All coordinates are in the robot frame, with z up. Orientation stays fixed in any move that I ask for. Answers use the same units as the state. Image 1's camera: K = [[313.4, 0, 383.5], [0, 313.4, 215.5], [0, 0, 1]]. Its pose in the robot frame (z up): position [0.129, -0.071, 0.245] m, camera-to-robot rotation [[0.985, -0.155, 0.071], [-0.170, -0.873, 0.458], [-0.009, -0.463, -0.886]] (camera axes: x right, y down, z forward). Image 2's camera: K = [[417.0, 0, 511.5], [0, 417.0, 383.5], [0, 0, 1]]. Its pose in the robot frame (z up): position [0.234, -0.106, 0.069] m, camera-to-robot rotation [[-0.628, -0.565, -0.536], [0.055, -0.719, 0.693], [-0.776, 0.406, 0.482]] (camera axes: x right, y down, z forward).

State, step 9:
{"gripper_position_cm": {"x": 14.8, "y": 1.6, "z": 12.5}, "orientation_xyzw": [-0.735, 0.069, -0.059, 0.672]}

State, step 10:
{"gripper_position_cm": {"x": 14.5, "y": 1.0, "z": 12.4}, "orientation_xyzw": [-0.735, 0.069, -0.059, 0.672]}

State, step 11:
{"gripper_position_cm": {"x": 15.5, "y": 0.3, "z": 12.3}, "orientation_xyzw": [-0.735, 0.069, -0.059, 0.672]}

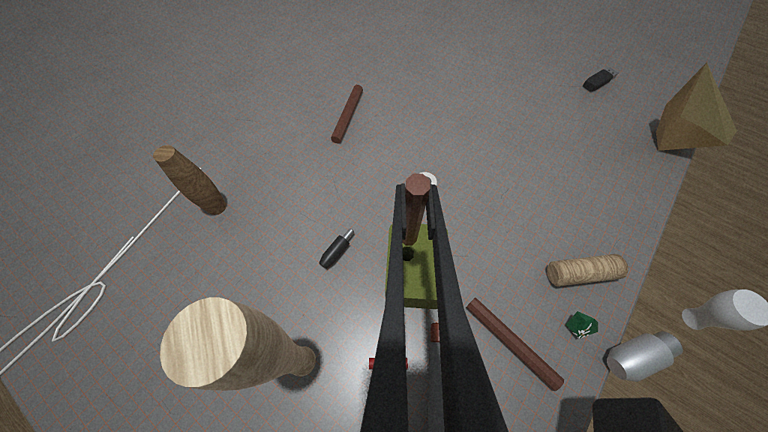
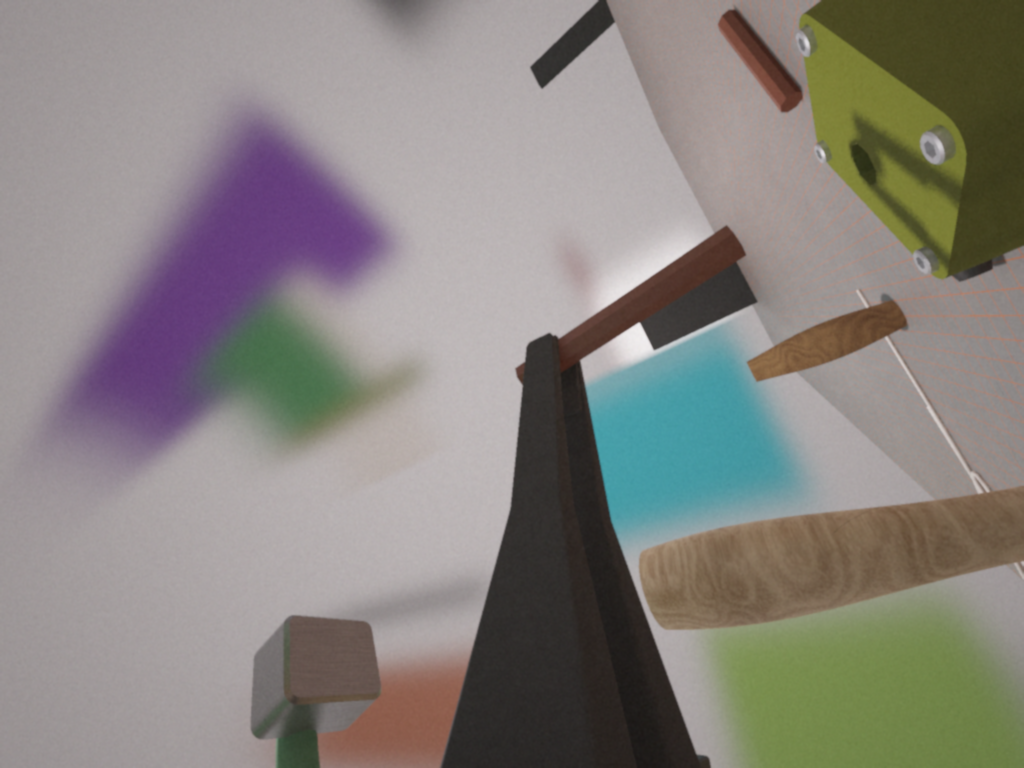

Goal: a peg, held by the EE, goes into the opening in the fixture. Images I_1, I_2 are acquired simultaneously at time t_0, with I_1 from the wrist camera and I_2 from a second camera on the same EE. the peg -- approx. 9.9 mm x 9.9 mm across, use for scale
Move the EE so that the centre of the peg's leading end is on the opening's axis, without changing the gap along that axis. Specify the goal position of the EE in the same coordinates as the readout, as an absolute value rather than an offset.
{"x": 15.6, "y": 0.4, "z": 12.3}
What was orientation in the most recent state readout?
[-0.735, 0.069, -0.059, 0.672]
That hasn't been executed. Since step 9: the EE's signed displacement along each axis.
{"x": 0.7, "y": -1.3, "z": -0.2}
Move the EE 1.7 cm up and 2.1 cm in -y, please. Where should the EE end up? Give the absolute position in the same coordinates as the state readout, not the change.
{"x": 15.5, "y": -1.8, "z": 14.0}
